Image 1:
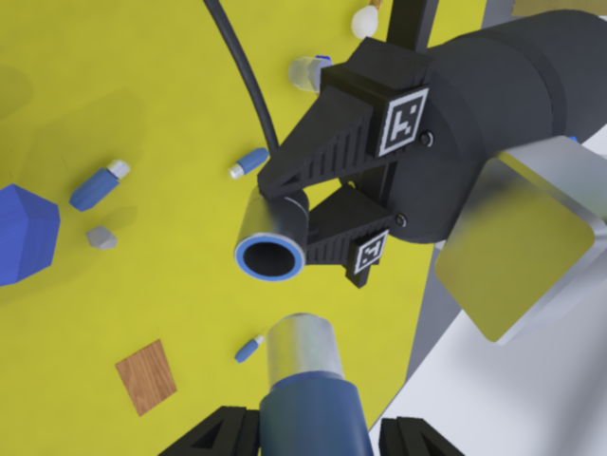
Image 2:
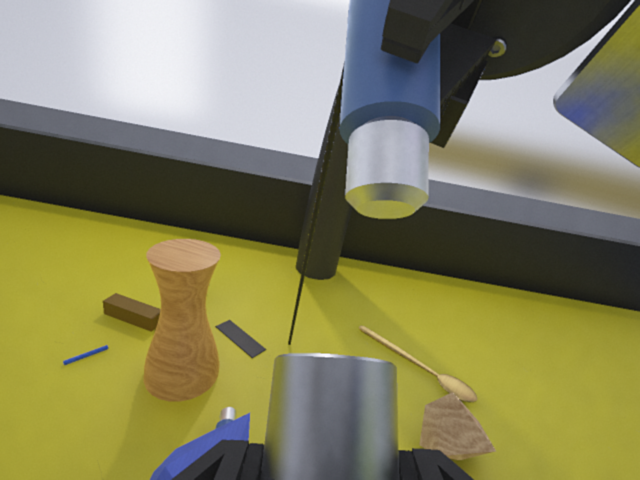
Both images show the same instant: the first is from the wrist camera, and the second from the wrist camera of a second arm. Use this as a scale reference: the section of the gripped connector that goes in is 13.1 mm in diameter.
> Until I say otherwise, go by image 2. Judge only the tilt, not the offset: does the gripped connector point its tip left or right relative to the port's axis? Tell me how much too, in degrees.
Left, 2°
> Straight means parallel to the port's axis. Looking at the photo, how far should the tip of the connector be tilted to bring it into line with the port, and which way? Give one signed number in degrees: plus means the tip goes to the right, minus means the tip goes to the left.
2°
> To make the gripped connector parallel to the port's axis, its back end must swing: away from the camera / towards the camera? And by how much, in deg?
Away, 11°
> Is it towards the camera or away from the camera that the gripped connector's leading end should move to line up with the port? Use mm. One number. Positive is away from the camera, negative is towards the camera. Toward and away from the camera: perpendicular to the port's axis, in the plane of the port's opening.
+8.5
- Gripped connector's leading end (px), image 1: (298, 326)
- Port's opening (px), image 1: (269, 260)
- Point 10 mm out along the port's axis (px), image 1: (263, 291)
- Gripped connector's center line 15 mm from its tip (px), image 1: (310, 407)
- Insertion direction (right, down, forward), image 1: [0.06, -0.68, 0.74]
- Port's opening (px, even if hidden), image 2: (335, 361)
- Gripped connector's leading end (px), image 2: (385, 210)
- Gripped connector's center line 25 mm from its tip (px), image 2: (390, 75)
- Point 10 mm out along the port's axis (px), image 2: (338, 299)
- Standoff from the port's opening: 22.6 mm
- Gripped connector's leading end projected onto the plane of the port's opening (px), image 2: (387, 358)
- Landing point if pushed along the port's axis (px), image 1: (304, 244)
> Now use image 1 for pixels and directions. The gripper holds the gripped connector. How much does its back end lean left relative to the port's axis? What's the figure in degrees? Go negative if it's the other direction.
-11
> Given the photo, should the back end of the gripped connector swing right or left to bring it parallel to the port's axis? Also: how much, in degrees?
Left, 11°
